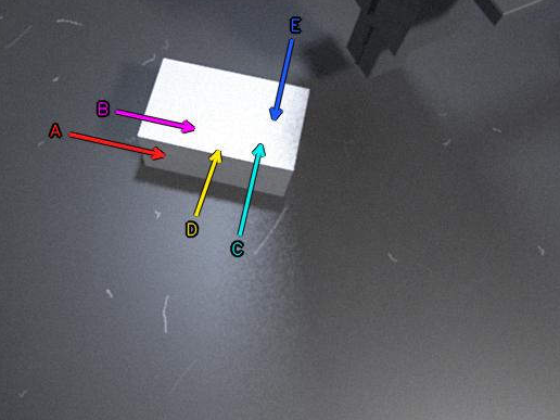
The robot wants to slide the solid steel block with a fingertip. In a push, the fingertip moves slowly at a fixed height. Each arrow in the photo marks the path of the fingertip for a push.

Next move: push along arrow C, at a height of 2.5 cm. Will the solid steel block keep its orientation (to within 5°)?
No
